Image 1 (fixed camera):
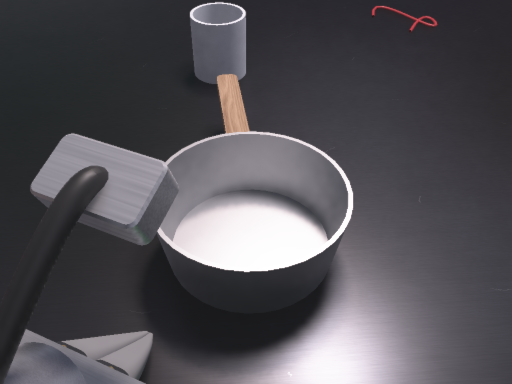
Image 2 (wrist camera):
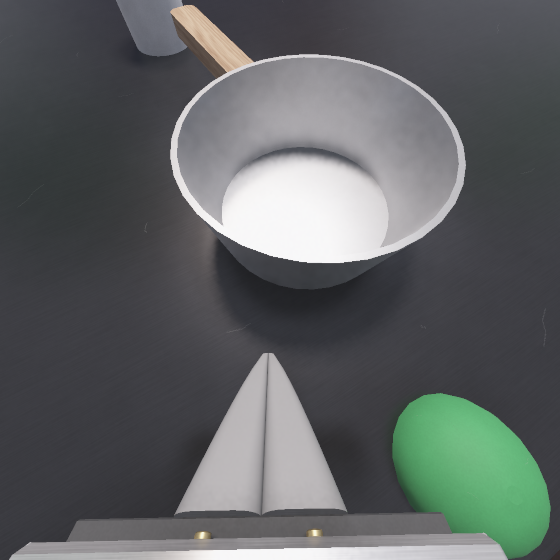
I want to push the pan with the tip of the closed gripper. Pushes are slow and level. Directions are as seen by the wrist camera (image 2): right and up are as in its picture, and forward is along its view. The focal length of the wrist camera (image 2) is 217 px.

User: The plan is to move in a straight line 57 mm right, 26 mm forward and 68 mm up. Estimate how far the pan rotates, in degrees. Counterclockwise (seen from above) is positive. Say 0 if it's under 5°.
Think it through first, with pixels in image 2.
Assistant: The push goes from [268, 355] to [346, 252].
In image 2, it goes mostly up.
The center of mass is at [302, 182]. Projected to the push's height, it's at [300, 199].
The push's line passes right of the center of mass.
Pushing up, right of the center of mass, turns it counterclockwise.
Answer: 17

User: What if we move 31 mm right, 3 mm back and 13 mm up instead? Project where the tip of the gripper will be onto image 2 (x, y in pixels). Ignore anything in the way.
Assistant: [318, 337]
